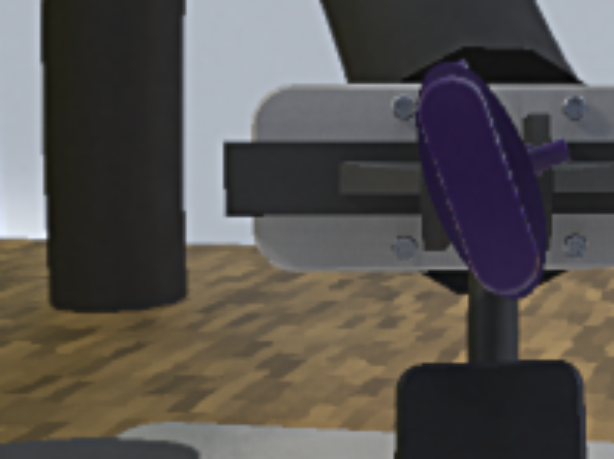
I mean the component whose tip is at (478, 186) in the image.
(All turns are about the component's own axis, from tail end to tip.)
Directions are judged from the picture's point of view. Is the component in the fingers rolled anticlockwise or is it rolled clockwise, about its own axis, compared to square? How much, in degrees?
19° anticlockwise

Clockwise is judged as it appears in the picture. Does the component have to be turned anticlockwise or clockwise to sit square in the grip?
clockwise
